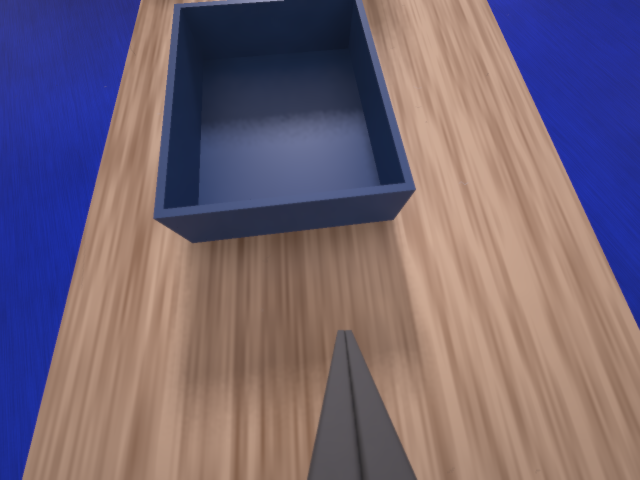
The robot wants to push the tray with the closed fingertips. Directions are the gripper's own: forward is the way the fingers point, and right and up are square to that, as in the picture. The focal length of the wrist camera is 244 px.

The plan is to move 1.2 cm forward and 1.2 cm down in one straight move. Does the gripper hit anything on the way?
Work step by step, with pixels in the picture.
Path of the gripper's tip: (343, 340) to (339, 337)
Height above the table: 2.9 cm to 1.2 cm
Nothing is in the way.
Answer: No.

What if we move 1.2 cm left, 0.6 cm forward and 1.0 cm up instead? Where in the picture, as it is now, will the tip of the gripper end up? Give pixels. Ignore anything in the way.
(312, 311)

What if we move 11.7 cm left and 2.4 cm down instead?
(70, 376)

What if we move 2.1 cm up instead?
(346, 298)
